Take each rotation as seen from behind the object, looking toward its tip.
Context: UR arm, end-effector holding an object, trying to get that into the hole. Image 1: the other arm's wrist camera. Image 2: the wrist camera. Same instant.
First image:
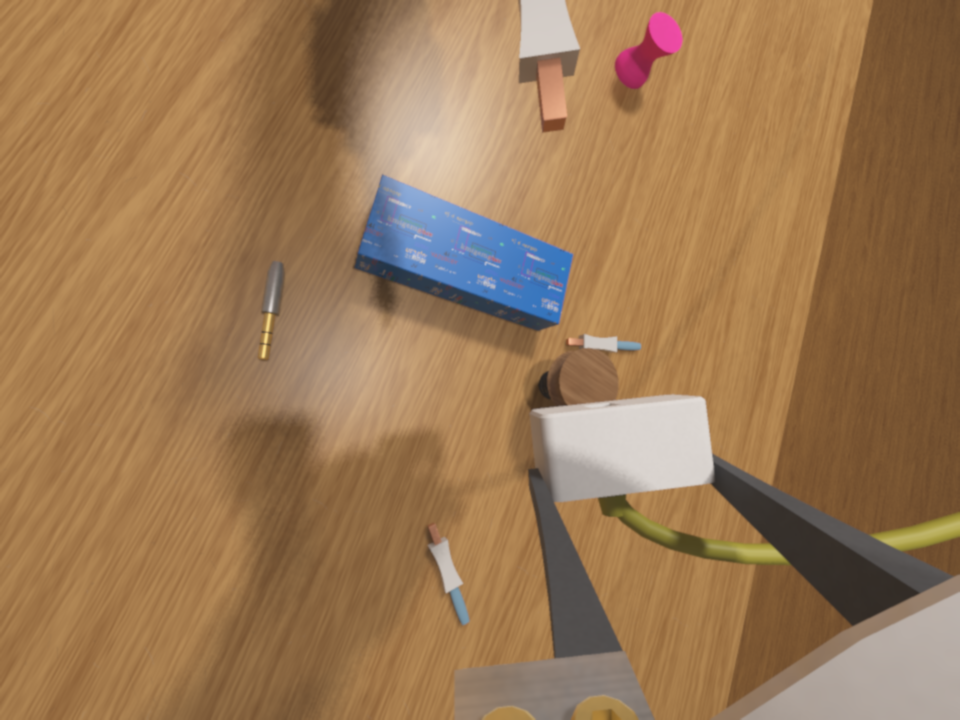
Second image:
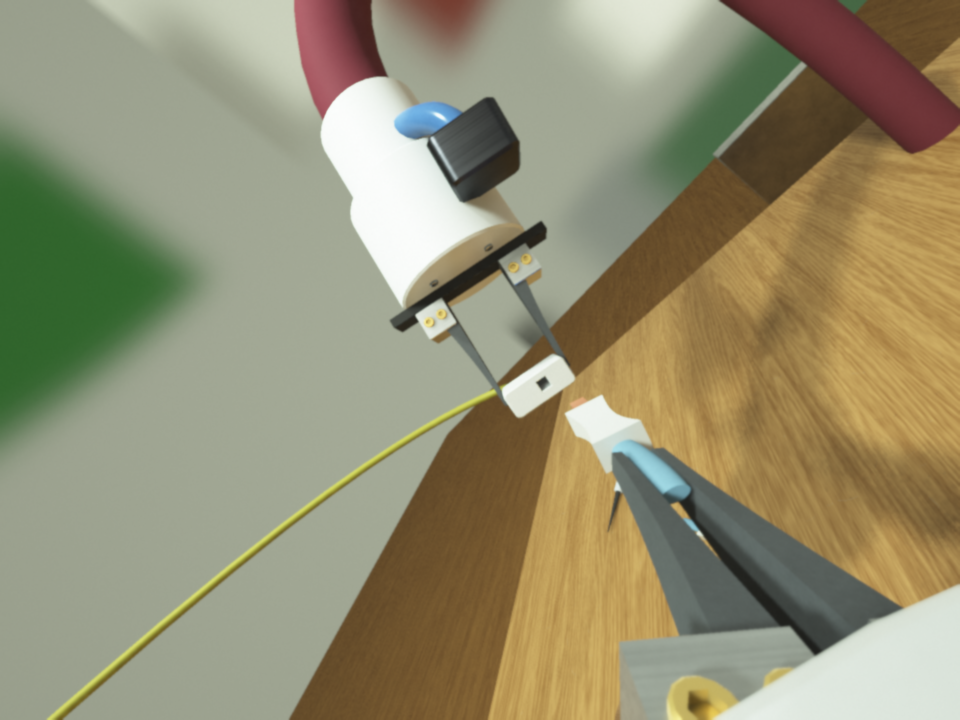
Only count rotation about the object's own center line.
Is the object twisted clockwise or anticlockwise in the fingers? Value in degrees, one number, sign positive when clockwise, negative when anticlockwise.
-22
